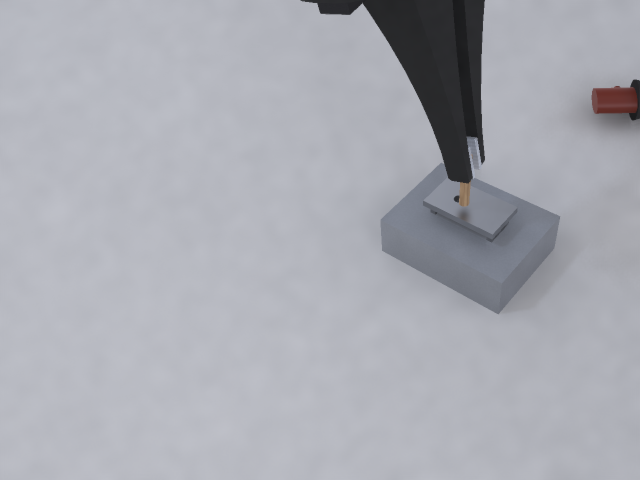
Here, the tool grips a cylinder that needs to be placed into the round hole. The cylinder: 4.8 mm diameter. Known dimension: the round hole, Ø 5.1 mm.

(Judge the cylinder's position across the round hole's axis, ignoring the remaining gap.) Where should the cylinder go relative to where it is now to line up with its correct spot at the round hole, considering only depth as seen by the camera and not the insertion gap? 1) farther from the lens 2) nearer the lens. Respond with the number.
1
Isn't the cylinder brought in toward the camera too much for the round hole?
Yes
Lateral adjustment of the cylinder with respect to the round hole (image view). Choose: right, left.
Left
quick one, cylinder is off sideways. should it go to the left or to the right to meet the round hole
to the left
